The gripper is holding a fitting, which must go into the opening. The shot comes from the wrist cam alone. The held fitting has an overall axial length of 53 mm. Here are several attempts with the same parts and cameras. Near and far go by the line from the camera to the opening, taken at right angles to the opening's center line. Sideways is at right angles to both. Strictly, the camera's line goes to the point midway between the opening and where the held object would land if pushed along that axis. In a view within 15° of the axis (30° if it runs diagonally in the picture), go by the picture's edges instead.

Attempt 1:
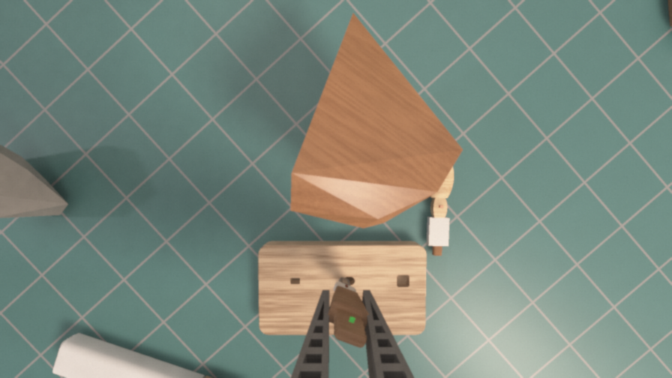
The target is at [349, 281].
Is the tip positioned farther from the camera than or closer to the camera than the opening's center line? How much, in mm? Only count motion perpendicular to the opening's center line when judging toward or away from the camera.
Closer, 0.5 mm
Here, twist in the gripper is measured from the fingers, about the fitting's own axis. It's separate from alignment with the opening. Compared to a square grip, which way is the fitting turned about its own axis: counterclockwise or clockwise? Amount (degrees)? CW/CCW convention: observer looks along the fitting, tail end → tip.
Clockwise, 21 degrees
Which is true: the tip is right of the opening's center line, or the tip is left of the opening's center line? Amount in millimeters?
Left, 3.1 mm

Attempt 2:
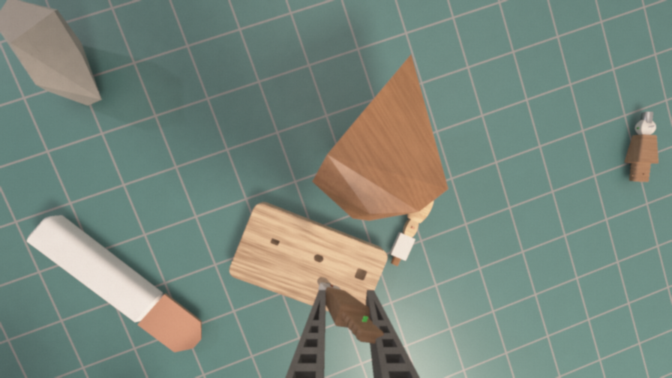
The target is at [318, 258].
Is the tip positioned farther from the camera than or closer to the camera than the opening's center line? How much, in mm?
Farther, 4.0 mm
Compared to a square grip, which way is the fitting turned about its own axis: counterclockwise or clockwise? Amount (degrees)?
Clockwise, 22 degrees
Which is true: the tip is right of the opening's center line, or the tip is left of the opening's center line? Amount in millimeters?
Right, 1.2 mm

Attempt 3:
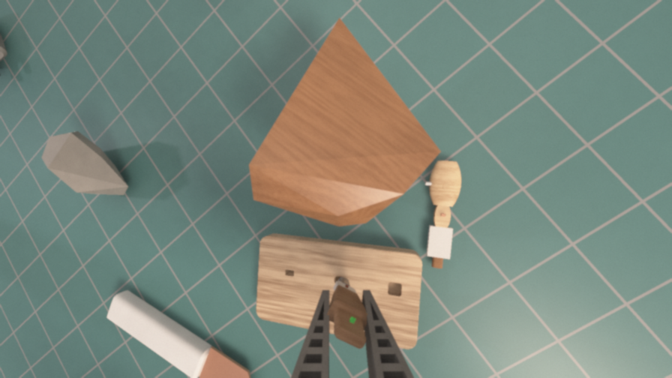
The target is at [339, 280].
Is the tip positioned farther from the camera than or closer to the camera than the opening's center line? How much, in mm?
Closer, 1.4 mm
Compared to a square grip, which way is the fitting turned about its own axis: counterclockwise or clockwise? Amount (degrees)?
Clockwise, 26 degrees
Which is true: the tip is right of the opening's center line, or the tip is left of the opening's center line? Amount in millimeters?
Right, 2.3 mm

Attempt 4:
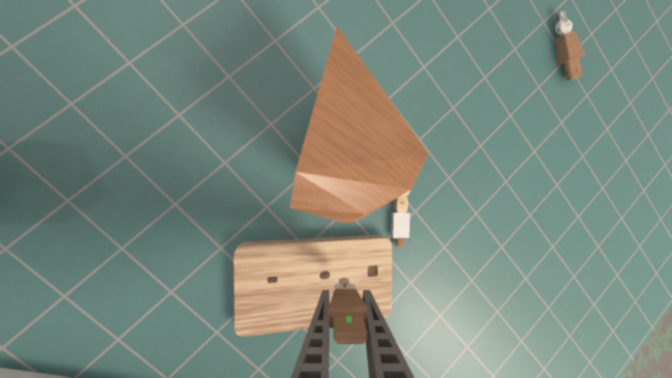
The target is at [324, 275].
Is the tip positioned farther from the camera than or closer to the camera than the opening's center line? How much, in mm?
Farther, 4.7 mm
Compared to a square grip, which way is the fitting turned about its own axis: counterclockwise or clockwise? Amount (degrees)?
0 degrees
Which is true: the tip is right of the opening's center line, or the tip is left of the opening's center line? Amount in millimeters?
Right, 8.0 mm

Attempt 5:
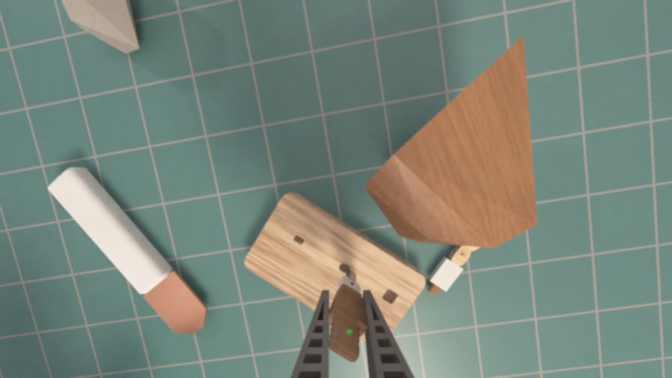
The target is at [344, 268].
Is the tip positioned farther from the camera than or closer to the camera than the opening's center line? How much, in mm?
Farther, 3.1 mm
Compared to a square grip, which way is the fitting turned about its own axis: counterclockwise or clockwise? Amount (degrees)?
Clockwise, 31 degrees
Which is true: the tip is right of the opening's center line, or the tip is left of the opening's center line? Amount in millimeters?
Right, 3.7 mm

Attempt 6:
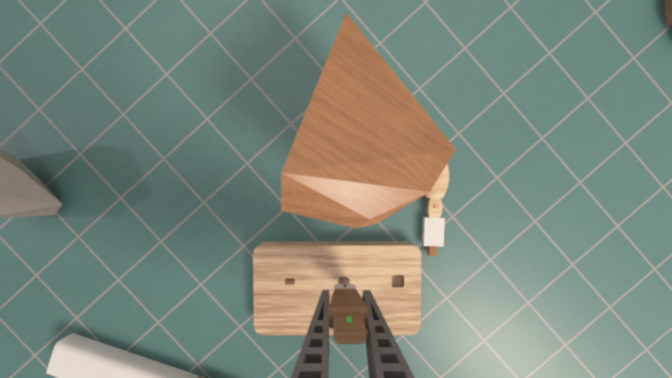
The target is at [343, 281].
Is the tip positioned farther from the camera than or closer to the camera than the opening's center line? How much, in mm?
0.0 mm
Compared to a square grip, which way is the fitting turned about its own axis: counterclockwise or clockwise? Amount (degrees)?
0 degrees
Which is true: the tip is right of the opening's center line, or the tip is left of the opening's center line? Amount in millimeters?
0.0 mm

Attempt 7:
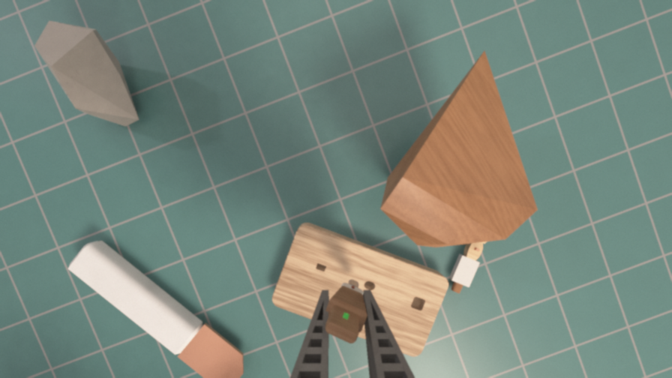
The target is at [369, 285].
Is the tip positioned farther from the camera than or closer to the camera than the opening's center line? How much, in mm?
Closer, 6.6 mm
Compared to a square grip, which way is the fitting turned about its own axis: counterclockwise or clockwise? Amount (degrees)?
Clockwise, 19 degrees
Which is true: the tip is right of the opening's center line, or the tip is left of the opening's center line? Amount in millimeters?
Left, 9.1 mm

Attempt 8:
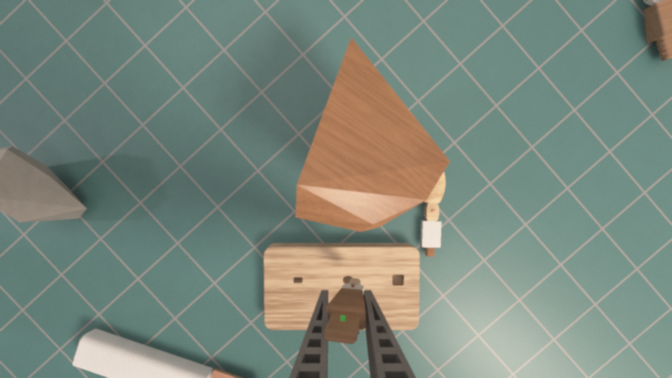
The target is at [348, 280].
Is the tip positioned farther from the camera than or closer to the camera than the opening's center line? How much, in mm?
Closer, 3.2 mm
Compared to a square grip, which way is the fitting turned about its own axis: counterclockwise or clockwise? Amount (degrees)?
0 degrees
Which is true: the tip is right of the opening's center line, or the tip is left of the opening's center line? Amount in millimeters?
Right, 4.2 mm
